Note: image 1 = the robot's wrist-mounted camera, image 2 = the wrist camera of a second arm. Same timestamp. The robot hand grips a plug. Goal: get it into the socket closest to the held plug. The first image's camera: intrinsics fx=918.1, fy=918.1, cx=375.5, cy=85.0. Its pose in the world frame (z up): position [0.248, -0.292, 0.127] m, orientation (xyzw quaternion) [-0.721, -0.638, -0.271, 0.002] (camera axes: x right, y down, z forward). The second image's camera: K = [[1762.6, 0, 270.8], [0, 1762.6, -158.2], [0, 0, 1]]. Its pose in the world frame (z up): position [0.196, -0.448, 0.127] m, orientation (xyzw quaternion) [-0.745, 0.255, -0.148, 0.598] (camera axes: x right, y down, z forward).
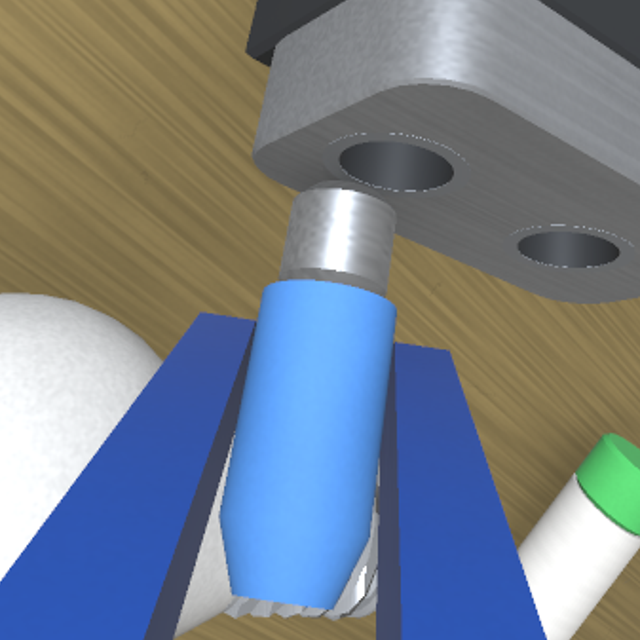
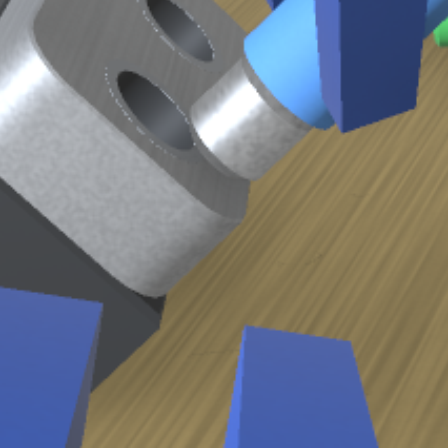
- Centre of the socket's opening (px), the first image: (396, 167)
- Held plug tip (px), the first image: (346, 195)
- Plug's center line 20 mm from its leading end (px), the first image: (321, 352)
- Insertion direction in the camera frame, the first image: [0.13, -0.86, 0.49]
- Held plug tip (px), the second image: (216, 151)
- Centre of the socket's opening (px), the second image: (155, 110)
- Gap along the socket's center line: 0.0012 m
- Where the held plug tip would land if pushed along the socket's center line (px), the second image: (209, 157)
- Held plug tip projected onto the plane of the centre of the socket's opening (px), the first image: (348, 187)

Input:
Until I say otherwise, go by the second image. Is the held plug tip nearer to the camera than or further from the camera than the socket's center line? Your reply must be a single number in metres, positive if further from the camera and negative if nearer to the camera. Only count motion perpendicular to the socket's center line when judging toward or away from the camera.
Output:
0.0026
